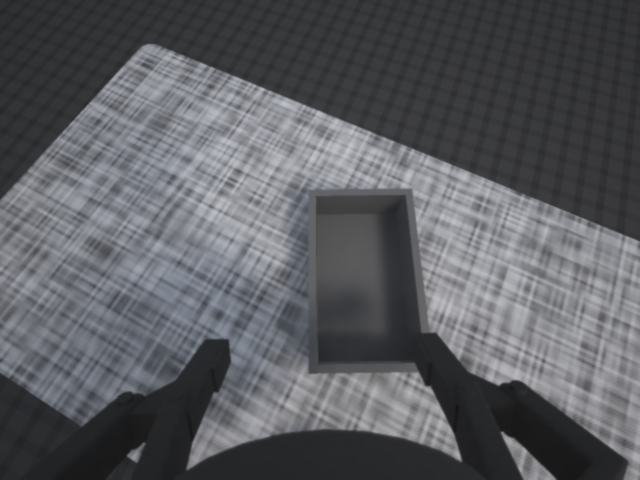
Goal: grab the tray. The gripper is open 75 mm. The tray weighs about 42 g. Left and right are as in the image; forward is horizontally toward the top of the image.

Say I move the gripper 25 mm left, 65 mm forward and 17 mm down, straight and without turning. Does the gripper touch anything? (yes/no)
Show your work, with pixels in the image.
Path of the gripper's tip: [321, 347] to [274, 218]
Height above the table: 50 mm to 33 mm
Nothing is in the way.
Answer: no
